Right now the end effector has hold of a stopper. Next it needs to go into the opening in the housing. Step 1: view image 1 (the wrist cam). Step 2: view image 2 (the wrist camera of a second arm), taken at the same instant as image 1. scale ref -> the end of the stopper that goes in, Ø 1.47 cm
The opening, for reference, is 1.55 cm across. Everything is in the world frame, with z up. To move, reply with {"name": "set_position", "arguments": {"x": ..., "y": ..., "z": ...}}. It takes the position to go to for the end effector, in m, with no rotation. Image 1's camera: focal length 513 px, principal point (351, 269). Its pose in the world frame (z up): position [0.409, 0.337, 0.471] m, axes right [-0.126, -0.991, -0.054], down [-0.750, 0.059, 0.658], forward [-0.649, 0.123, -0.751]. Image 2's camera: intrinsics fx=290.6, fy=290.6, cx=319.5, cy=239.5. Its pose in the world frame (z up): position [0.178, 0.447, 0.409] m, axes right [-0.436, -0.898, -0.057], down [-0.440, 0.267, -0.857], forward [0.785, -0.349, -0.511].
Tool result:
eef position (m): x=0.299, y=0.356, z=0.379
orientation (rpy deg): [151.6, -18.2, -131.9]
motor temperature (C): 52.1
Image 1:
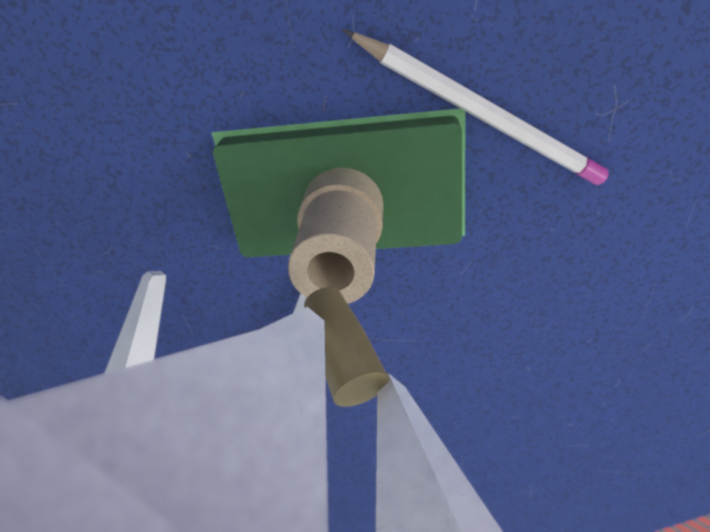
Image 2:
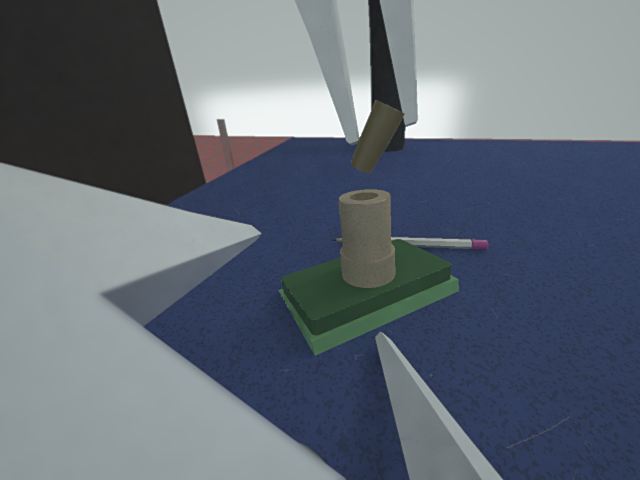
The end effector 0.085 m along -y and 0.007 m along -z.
{"name": "set_position", "arguments": {"x": 0.299, "y": 0.271, "z": 0.372}}
